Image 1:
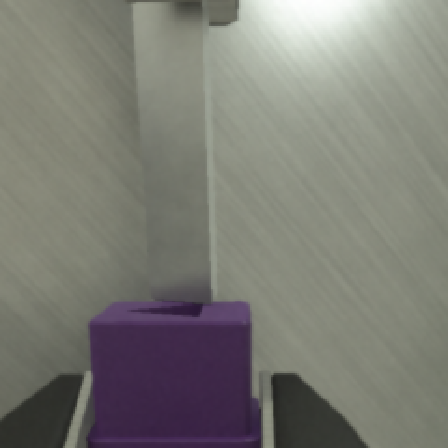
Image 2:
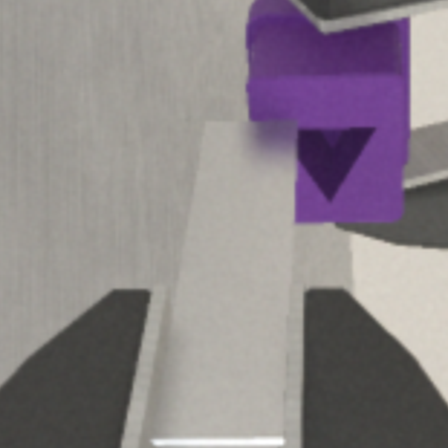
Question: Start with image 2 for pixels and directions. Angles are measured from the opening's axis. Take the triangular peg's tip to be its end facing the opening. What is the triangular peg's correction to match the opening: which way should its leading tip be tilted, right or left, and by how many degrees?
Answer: Right, 2 degrees
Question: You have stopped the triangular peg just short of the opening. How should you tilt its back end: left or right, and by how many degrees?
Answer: Left, 2°
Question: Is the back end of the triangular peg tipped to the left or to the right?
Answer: right
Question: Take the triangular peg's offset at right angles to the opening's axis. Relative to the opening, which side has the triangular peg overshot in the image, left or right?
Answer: Left
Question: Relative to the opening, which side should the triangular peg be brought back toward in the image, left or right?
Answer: Right
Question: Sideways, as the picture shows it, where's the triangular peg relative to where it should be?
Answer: Too far left
